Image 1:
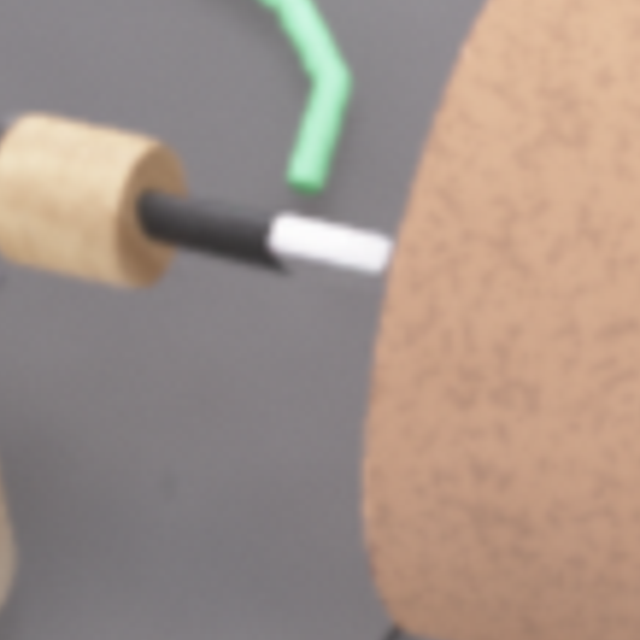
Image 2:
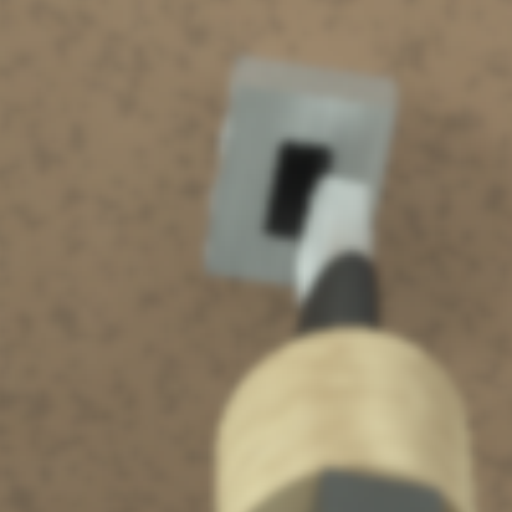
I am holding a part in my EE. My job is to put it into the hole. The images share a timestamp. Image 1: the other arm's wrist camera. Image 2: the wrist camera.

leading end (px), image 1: (393, 268)
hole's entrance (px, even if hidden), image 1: (439, 257)
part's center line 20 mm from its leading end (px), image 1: (208, 228)
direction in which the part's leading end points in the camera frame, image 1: [0.97, 0.21, -0.09]
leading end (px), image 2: (333, 224)
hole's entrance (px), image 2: (298, 191)
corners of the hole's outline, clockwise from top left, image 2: (280, 139), (334, 147), (315, 243), (263, 235)
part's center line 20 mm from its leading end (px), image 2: (340, 390)
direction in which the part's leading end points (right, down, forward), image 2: [-0.03, -0.56, 0.83]
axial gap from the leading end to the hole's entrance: 4.0 mm
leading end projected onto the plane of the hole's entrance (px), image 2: (333, 196)
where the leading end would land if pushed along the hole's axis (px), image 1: (431, 278)

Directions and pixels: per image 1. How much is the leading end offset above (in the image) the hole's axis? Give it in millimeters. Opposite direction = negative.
-2.2

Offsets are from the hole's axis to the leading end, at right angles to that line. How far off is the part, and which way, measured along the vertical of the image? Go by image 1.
2.2 mm toward the bottom

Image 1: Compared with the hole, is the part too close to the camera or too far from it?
Too close

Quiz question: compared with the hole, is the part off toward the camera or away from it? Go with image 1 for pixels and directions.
Toward it

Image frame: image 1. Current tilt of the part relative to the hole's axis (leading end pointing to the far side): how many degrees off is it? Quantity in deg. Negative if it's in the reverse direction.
-1
